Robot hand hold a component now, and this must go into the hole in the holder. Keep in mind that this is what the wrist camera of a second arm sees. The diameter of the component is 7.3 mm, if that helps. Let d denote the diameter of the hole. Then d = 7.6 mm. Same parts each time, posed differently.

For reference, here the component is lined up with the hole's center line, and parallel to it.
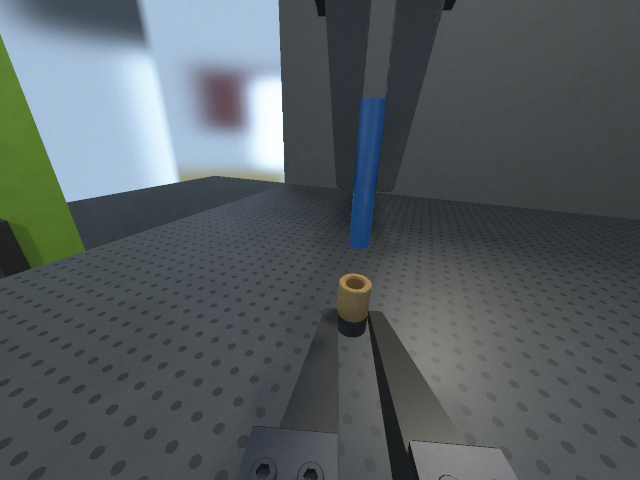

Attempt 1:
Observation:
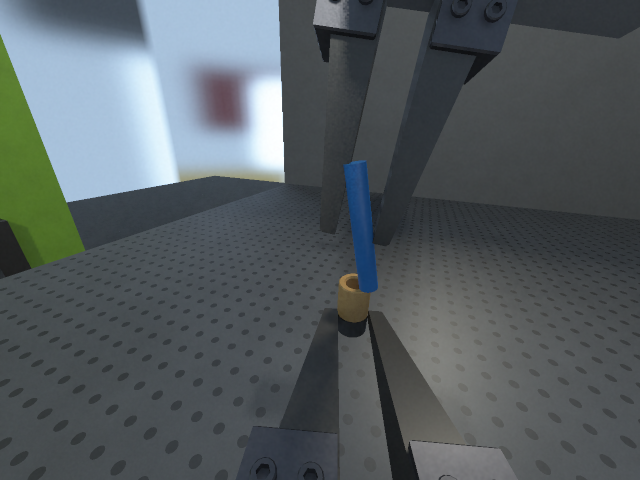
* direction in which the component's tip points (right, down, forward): [0.17, 0.91, 0.38]
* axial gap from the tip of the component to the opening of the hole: 1 mm

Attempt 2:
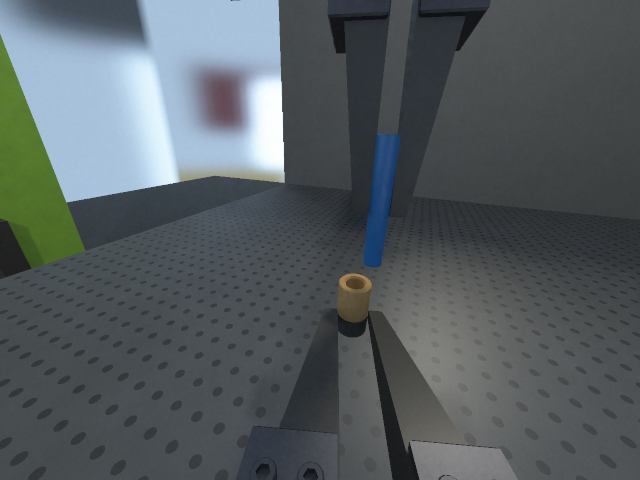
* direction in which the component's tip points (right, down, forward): [-0.02, 0.89, 0.45]
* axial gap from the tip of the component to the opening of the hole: 8 mm

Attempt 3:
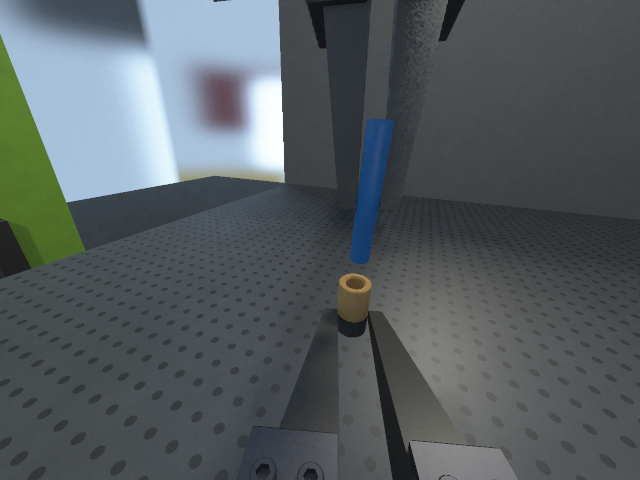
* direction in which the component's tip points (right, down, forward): [-0.03, 0.82, 0.57]
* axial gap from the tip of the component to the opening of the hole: 12 mm

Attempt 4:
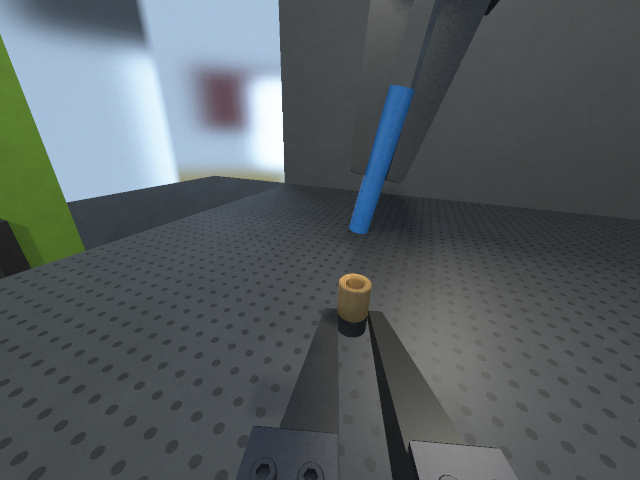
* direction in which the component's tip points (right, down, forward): [-0.20, 0.85, 0.49]
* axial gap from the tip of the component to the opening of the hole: 21 mm

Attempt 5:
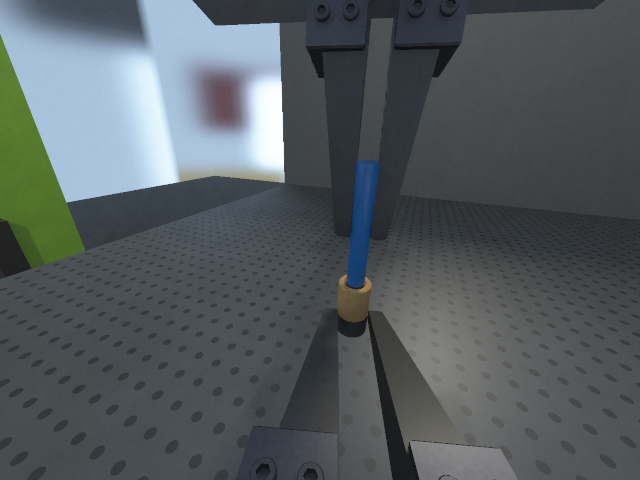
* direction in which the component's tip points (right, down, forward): [-0.02, 0.89, 0.45]
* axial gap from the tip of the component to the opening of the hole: 0 mm

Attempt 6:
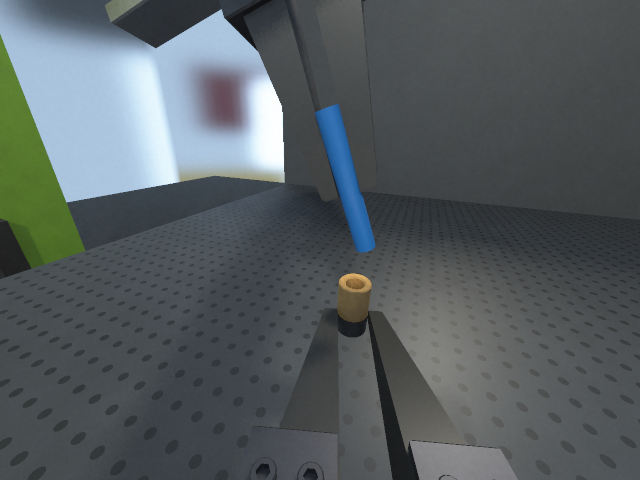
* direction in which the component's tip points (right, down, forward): [0.31, 0.86, 0.39]
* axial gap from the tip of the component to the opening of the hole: 18 mm
